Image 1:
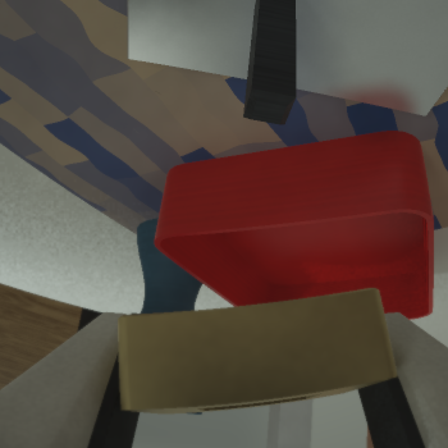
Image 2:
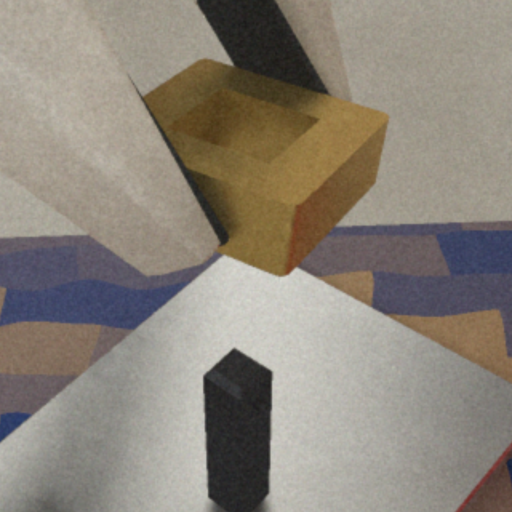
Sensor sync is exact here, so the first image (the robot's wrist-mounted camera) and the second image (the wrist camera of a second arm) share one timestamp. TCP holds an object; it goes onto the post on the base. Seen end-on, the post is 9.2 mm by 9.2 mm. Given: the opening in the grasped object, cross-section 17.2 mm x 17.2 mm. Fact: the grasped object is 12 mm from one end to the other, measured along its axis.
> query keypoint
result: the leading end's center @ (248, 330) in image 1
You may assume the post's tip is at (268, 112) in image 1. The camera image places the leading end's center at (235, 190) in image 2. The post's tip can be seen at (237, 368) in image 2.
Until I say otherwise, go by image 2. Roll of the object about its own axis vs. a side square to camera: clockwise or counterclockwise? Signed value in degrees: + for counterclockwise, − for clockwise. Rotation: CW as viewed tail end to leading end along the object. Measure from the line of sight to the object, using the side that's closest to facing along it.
-25
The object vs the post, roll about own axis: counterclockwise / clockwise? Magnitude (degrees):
counterclockwise, 10°
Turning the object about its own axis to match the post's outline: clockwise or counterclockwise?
clockwise
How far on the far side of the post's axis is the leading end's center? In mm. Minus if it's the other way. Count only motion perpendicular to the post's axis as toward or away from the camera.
-1.0
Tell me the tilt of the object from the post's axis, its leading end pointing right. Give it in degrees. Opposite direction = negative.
-7
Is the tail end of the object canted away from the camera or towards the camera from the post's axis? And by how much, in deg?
away, 9°
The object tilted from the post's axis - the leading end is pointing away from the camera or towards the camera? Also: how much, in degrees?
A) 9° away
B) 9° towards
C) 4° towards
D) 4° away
B
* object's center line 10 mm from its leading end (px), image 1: (256, 392)
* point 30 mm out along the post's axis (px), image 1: (260, 249)
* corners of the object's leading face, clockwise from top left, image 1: (114, 314), (381, 285), (332, 335), (159, 354)
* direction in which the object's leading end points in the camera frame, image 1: [-0.11, -0.81, 0.57]
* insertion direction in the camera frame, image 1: [0.08, -0.80, 0.59]
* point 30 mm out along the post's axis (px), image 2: (236, 251)
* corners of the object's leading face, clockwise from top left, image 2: (85, 201), (197, 119), (378, 181), (284, 280)
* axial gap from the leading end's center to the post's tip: 44.1 mm
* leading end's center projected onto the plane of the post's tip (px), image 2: (237, 372)
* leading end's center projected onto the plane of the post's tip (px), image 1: (264, 114)
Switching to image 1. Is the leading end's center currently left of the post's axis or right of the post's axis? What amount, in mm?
left, 0.9 mm
